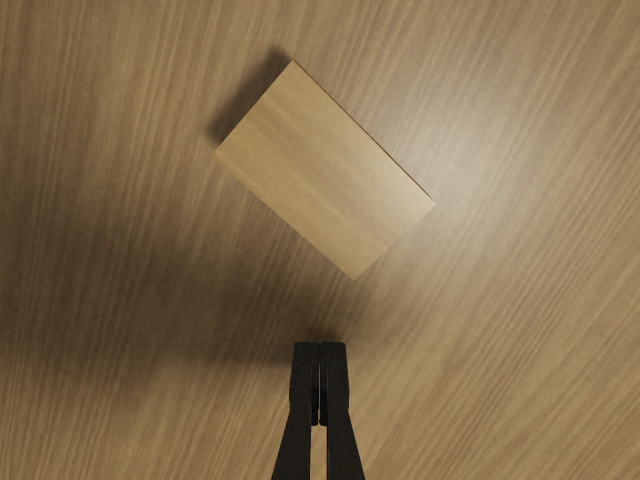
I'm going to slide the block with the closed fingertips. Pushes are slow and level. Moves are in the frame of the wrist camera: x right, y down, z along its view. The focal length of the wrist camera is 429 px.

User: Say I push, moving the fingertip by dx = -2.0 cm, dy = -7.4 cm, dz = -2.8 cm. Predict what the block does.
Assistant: It slides, and turns clockwise by about 20° (seen from above).

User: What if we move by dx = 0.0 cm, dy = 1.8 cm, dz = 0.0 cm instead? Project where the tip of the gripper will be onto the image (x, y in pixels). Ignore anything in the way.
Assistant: (319, 407)
